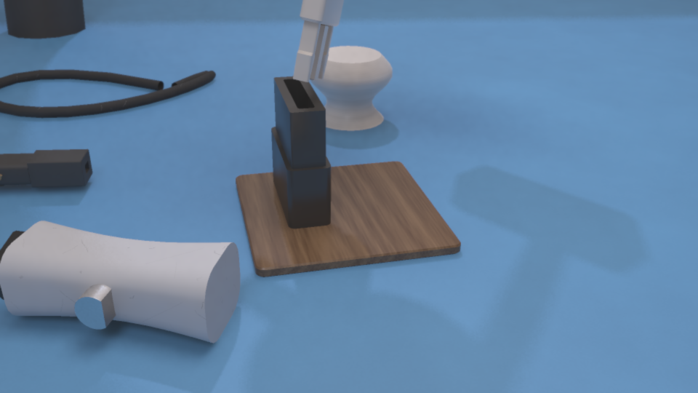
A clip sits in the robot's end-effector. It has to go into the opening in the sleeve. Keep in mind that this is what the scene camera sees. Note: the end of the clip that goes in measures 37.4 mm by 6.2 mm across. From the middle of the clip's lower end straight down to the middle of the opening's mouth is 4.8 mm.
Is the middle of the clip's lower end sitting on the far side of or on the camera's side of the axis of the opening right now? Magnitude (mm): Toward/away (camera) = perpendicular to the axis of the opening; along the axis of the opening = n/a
Far side, 4 mm
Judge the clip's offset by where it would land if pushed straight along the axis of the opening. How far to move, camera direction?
4 mm toward the camera.
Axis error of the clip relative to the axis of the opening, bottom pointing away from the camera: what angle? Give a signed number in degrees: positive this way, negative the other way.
-13
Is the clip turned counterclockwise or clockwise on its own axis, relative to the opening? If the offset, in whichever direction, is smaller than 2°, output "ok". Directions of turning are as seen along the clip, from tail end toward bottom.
Clockwise
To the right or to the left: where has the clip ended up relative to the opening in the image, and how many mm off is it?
To the right, 5 mm
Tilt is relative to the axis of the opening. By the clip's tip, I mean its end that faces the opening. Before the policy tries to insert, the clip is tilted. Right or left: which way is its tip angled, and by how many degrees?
Left, 12 degrees
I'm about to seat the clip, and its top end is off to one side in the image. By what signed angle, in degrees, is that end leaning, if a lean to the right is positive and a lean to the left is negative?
12°
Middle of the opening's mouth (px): (298, 92)
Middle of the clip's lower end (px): (308, 78)
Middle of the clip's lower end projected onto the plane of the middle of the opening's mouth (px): (309, 89)
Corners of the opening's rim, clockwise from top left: (282, 79), (298, 78), (315, 107), (297, 109)
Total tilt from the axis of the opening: 18°
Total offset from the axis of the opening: 6 mm
